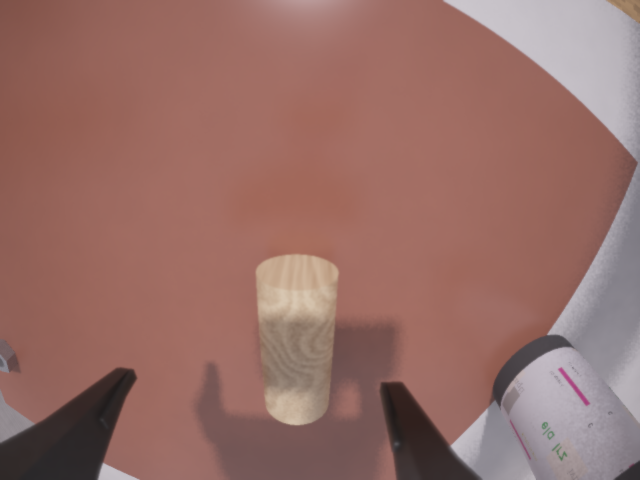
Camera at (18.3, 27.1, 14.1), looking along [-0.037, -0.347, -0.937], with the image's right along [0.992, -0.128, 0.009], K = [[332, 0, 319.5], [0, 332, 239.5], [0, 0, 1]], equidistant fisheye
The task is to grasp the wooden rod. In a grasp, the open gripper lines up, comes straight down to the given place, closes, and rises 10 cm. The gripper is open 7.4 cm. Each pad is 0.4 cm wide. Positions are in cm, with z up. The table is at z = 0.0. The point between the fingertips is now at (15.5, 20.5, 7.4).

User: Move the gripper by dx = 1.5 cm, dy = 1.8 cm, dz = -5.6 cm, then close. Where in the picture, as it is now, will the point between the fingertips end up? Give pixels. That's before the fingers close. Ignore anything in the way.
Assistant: (299, 248)

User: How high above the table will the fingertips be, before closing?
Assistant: 1.8 cm

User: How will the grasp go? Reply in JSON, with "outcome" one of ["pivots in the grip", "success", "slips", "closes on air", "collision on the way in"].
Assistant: {"outcome": "closes on air"}

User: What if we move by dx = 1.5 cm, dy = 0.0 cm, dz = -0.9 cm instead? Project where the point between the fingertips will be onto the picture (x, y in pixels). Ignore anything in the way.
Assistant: (302, 361)

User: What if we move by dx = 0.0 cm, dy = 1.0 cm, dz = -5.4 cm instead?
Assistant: (266, 273)
